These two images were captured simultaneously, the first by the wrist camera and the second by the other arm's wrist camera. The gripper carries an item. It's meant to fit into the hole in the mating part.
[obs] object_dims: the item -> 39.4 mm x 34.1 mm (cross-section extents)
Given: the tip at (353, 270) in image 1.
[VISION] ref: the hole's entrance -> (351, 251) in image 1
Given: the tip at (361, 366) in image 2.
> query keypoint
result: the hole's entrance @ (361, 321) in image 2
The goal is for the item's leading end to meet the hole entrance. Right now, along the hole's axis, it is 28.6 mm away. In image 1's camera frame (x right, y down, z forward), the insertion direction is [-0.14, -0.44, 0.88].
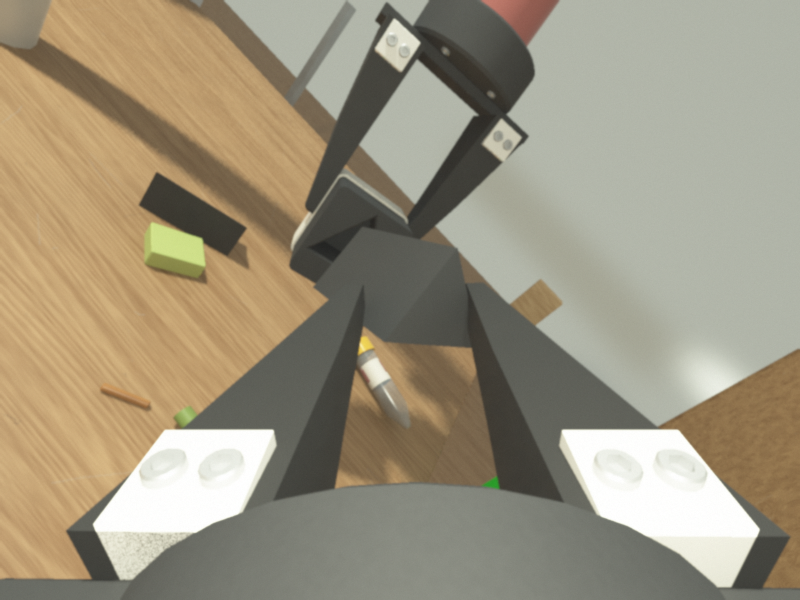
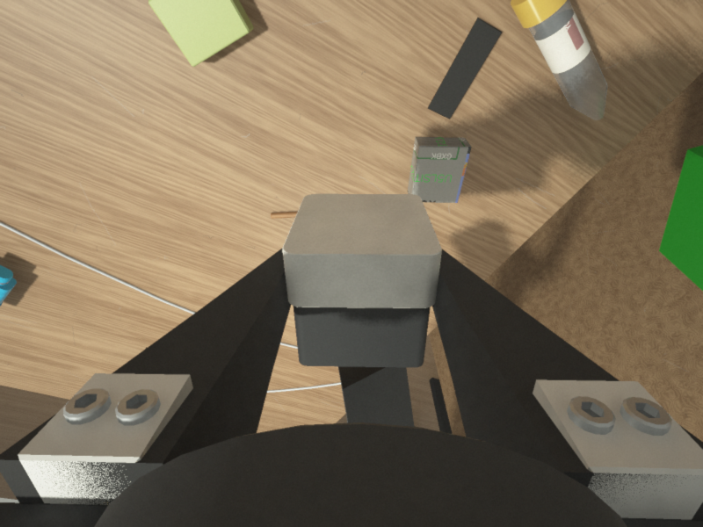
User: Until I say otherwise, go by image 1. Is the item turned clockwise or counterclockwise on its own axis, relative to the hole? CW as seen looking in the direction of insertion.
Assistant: counterclockwise

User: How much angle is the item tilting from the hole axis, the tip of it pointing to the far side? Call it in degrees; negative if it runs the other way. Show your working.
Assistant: Tip at (353, 270)
50 mm back along its center line: (397, 291)
If it were straight, that would be at (359, 317)
The difference has a component of 17.2 px to the near side
At about 2.17 px/mm, that's 17.2 / 2.17 = 7.9 mm
Its back end leans asin(7.9 / 50) = 9° that way, so its tip points to the far side
=> 9

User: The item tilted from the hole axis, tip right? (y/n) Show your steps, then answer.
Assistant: Tip at (353, 270)
50 mm back along its center line: (397, 291)
If it were straight, that would be at (359, 317)
The difference has a component of 40.7 px right
At about 2.45 px/mm, that's 40.7 / 2.45 = 16.6 mm
Its back end leans asin(16.6 / 50) = 19° that way, so its tip points left
=> no

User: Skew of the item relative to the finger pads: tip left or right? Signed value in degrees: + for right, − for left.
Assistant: -29
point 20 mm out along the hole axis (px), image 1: (353, 263)
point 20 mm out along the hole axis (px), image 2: (361, 353)
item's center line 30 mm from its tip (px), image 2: (369, 420)
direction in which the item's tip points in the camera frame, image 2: [-0.15, -0.98, -0.16]
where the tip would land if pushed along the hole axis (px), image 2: (361, 320)
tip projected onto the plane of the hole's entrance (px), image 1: (351, 251)

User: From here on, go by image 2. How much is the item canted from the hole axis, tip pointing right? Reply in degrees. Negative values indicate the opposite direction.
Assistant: -9

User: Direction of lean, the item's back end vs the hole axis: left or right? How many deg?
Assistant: right, 9°
